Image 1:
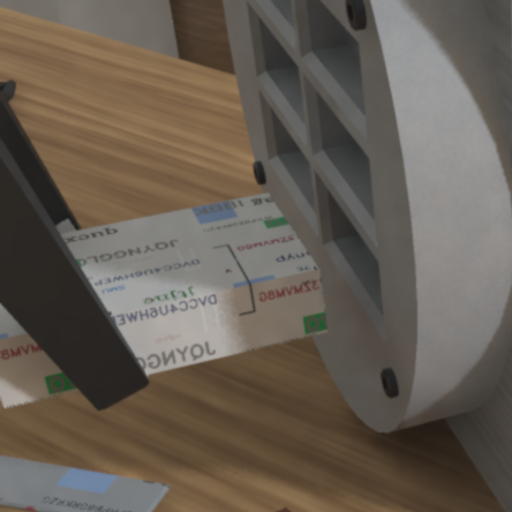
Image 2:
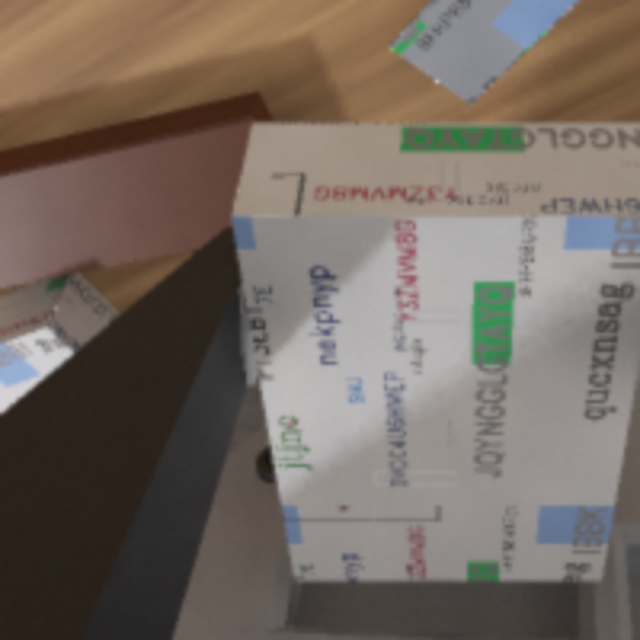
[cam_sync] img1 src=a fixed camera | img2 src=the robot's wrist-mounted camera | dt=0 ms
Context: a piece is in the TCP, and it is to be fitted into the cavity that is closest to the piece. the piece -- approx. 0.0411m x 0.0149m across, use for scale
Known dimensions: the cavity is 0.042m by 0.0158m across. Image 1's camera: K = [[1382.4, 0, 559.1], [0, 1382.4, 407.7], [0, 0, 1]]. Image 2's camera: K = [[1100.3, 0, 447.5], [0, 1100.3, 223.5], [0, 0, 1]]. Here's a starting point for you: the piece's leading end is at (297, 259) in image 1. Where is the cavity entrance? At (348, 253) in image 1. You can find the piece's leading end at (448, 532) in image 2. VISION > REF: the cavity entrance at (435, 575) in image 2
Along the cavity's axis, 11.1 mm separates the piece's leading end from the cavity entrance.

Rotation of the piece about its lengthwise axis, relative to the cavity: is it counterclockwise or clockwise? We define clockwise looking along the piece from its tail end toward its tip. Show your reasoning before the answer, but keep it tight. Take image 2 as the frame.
Across its tip, its midline runs from (300, 533) to (595, 532)
Matched to the cavity, that would run from (301, 526) to (596, 539)
So it's rolled about 3° counterclockwise
=> Counterclockwise
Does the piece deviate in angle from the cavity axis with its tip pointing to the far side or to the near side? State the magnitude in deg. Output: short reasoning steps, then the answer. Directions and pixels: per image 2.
Tip at (448, 532)
50 mm back along its center line: (447, 274)
If it were straight, that would be at (447, 274)
The difference has a component of 0.0 px to the near side
At about 6.4 px/mm, that's 0.0 / 6.4 = 0.0 mm
Its tail end leans asin(0.0 / 50) = 0° that way
=> 0°
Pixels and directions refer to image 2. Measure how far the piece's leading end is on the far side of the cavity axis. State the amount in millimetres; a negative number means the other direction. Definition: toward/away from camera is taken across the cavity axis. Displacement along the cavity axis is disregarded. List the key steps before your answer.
Image 2: tip at (448, 532), cavity at (435, 575)
Image 1: tip at (297, 259), cavity at (348, 253)
Let g be the gap along the axis, d the offset away from image 2's camera, and s the offset to the right in image 2
s ≈ 1.9 mm
In image 2 it looks 5.5 mm out along the axis: 0.51 g + 0.86 d - 0.01 s = 5.5
In image 1 it looks 11.2 mm out along the axis: 0.98 g + 0.1 d + 0.2 s = 11.2
Solving: g = 11.1 mm, d = -0.1 mm
=> -0.1
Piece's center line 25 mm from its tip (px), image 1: (182, 284)
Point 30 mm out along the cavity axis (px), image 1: (212, 282)
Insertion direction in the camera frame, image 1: [0.91, -0.25, 0.33]
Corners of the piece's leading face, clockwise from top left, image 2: (305, 488), (590, 487), (601, 581), (294, 581)
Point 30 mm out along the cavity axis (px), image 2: (433, 448)
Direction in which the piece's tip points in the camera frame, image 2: [0.00, 0.75, 0.66]
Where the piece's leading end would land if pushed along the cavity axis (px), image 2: (448, 575)
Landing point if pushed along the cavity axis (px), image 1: (346, 249)
